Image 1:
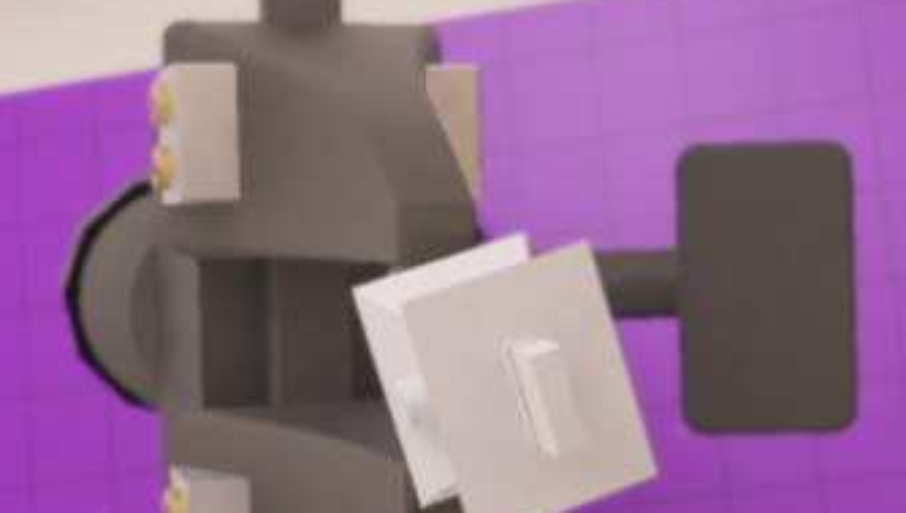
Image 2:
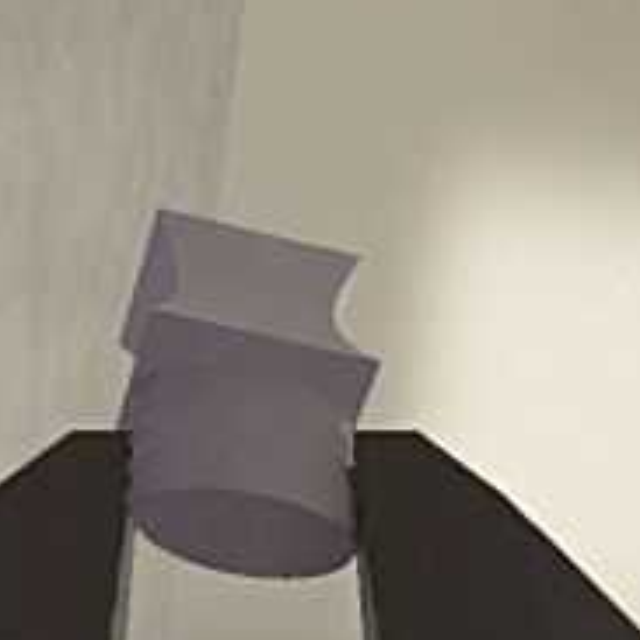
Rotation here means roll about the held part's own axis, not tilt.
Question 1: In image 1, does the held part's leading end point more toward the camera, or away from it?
Toward
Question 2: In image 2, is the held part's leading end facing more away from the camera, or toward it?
Away
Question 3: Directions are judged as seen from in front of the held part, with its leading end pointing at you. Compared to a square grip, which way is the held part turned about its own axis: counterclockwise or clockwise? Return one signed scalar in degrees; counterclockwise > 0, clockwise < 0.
16
